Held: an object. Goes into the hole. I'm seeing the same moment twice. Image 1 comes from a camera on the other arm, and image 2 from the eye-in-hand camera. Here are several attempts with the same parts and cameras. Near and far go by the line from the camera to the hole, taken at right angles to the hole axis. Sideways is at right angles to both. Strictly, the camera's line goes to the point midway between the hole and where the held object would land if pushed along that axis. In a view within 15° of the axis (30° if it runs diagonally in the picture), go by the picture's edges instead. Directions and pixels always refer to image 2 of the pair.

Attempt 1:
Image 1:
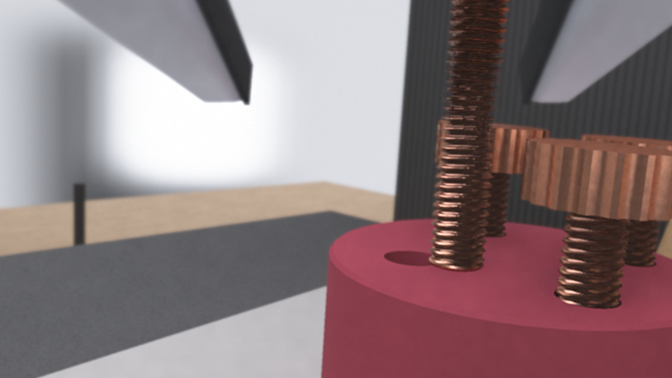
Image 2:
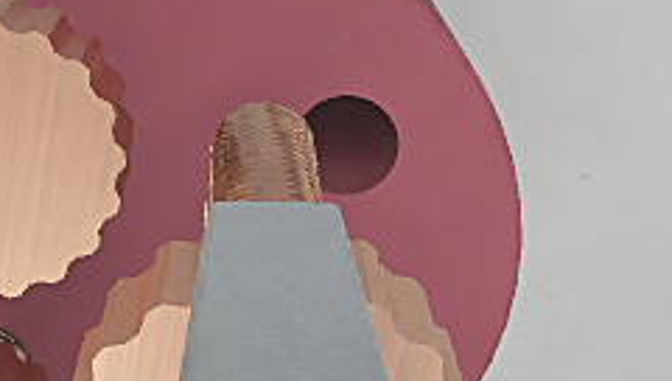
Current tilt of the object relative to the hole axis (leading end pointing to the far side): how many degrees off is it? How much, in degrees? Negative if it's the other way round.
0
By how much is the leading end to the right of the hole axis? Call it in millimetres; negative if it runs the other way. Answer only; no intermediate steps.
-16.1
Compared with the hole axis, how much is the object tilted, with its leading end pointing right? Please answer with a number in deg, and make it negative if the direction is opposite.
0
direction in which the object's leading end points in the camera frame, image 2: [0.00, -0.53, 0.85]

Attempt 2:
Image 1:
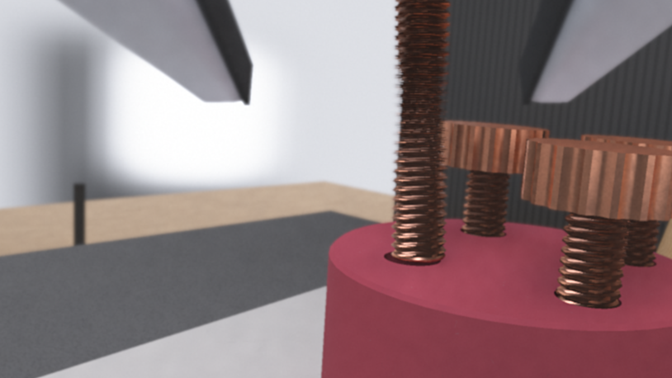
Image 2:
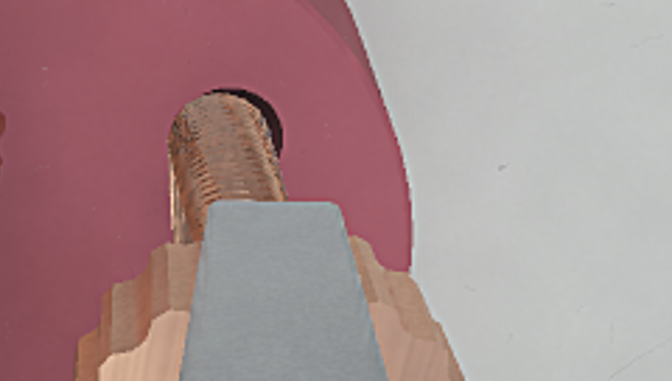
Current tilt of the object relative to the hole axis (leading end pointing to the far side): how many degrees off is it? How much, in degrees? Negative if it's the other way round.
0
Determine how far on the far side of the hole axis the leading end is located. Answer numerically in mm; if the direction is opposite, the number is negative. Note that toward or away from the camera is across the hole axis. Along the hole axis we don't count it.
0.0
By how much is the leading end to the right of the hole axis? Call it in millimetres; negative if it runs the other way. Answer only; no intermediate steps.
-2.3
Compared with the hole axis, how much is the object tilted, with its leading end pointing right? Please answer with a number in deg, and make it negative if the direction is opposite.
-4
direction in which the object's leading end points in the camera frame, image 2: [-0.08, -0.54, 0.84]

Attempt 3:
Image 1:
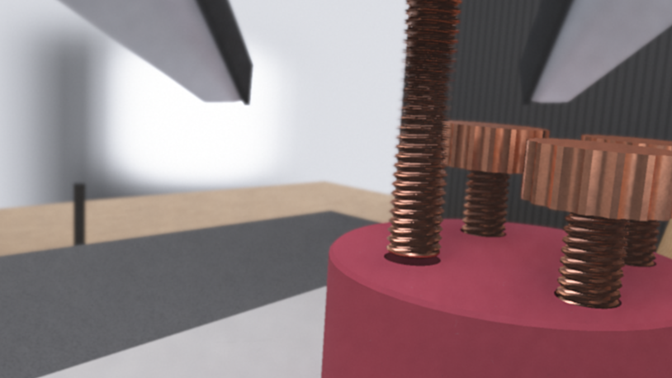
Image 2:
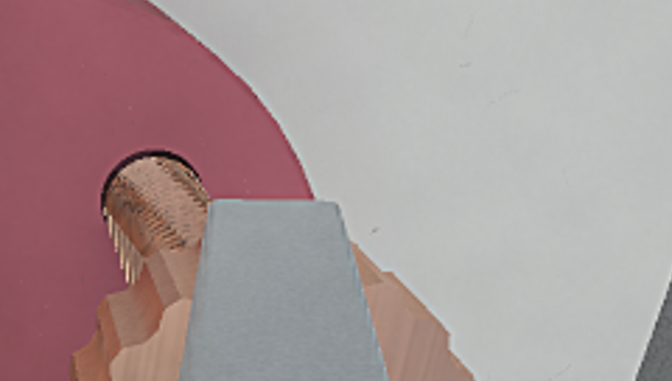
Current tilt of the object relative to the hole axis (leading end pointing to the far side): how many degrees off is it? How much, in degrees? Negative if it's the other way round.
0
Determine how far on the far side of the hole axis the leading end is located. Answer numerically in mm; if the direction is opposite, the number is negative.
+0.1
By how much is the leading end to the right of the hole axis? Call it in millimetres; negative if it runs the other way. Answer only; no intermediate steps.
-0.2
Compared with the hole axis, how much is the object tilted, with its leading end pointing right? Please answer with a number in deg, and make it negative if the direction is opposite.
0
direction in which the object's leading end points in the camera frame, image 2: [-0.20, -0.43, 0.88]
